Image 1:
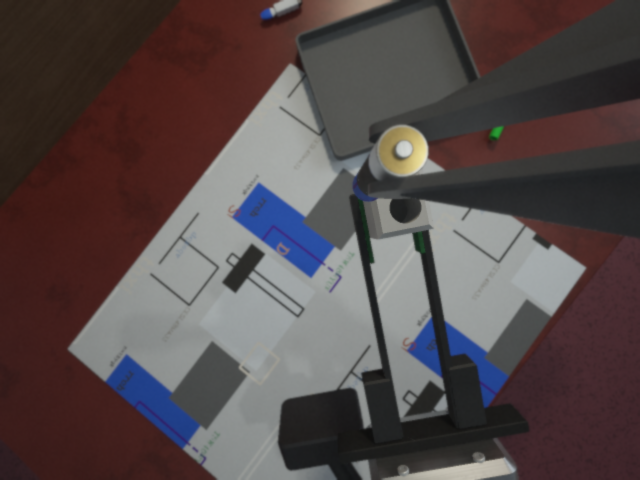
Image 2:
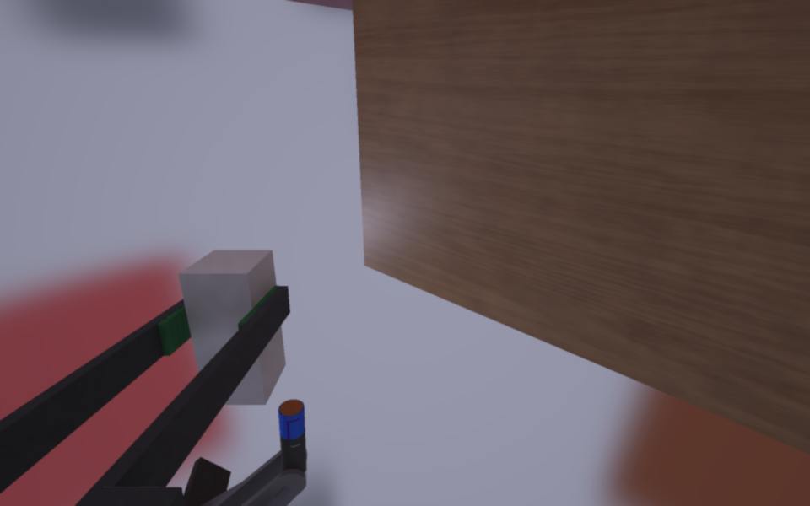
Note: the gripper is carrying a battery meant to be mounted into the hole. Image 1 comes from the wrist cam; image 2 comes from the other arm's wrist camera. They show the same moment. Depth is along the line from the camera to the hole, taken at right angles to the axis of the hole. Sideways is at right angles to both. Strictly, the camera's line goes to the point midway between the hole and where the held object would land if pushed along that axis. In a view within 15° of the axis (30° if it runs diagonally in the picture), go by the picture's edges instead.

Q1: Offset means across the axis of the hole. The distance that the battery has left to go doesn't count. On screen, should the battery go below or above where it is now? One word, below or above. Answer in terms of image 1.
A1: below

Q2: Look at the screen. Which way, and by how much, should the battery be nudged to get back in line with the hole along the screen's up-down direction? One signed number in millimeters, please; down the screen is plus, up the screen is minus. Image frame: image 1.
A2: +6.2 mm

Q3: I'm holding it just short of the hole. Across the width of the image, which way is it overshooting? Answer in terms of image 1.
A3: To the left.

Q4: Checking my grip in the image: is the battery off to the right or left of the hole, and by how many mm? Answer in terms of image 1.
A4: Left, 15.4 mm

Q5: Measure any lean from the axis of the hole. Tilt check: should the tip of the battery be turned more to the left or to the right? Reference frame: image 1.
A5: right

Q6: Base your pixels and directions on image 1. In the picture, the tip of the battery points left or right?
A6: left

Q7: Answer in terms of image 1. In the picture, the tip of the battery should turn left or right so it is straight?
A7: right

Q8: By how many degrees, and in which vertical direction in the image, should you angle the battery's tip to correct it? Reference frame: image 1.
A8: 2° up

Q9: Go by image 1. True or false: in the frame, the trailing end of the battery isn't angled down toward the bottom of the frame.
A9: True

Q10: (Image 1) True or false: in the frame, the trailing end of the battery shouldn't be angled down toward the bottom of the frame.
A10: False
